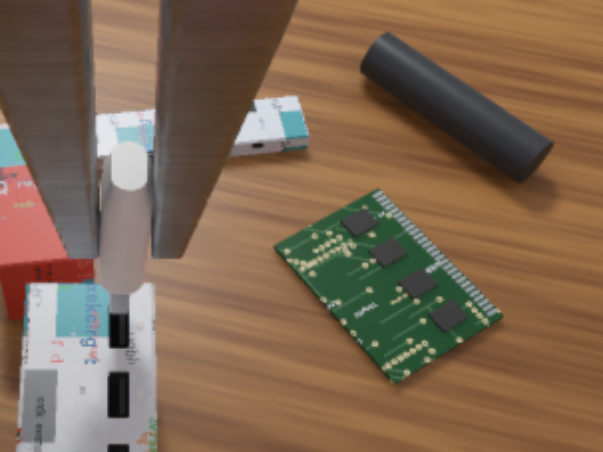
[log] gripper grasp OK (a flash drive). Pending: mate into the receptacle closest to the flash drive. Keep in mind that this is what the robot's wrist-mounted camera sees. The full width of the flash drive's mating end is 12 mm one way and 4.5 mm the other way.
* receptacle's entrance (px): x=118, y=326
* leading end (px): x=118, y=293
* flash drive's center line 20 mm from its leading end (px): x=123, y=241
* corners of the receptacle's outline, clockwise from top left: x=108, y=304, x=129, y=304, x=129, y=348, x=108, y=348
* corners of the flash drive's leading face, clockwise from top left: x=109, y=272, x=128, y=273, x=128, y=314, x=109, y=313
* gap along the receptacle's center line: 8 mm
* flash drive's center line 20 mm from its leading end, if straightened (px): x=118, y=242
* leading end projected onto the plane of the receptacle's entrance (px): x=119, y=311
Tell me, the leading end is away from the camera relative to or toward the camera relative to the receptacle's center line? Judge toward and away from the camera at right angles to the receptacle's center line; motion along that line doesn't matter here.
away
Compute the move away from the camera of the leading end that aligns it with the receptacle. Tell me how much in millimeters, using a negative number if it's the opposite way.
-4
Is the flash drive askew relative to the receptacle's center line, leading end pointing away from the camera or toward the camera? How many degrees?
1° toward
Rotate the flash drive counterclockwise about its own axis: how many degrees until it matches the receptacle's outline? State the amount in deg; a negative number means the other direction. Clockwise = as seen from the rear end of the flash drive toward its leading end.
0
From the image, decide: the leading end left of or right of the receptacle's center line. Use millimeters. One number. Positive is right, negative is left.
0
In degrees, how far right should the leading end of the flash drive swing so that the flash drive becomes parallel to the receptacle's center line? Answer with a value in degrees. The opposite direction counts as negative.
3
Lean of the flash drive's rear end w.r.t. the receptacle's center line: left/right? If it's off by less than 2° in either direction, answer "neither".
right
